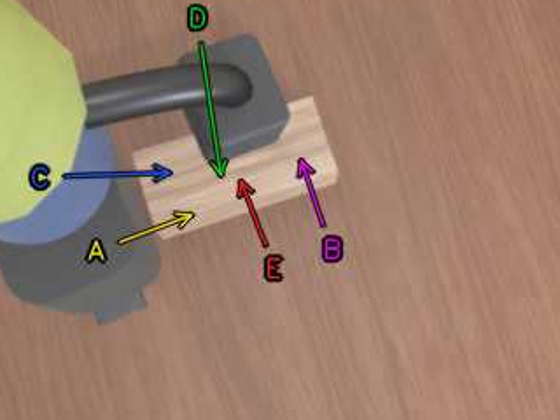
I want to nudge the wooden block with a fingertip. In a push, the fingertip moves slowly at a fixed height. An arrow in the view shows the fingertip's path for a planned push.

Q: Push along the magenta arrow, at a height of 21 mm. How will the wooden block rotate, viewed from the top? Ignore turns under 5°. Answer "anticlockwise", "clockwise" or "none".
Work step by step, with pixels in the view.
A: The push goes from [323, 225] to [301, 160].
In the view, it goes mostly up.
The center of mass is at [236, 168].
The push's line passes right of the center of mass.
Pushing up, right of the center of mass, turns it counterclockwise.
Answer: anticlockwise
